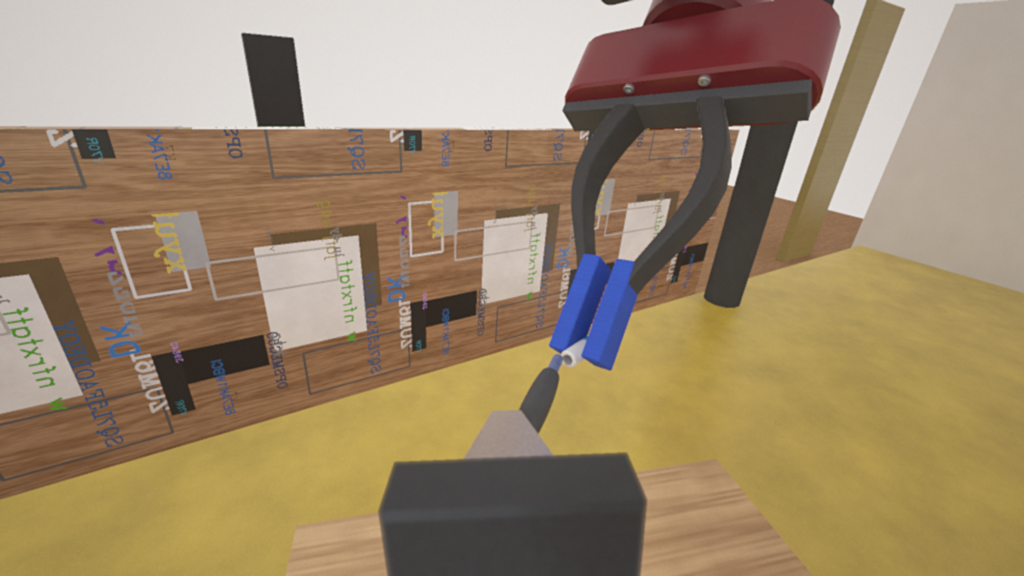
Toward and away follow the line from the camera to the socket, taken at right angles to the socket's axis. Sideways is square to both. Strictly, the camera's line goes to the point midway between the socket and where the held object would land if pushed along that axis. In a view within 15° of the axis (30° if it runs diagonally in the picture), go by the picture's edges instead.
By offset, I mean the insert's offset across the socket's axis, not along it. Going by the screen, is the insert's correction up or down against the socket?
The correction is down on the screen.

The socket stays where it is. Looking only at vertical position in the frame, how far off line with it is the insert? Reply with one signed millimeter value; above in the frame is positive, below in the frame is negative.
+2 mm

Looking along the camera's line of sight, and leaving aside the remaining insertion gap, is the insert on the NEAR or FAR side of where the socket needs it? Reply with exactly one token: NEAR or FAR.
NEAR

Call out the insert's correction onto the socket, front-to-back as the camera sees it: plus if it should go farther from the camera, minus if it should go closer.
+2 mm

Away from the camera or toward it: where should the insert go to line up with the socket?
Away from it

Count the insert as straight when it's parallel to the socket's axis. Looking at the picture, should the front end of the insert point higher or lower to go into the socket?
lower

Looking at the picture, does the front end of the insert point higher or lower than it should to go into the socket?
higher

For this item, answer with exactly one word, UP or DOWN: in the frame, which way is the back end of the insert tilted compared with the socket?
DOWN

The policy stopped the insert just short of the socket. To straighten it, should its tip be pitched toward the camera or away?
Its tip should be pitched toward the camera.

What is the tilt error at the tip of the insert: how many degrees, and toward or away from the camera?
13° away from the camera

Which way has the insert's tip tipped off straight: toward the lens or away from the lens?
Away from the lens, by 13°.
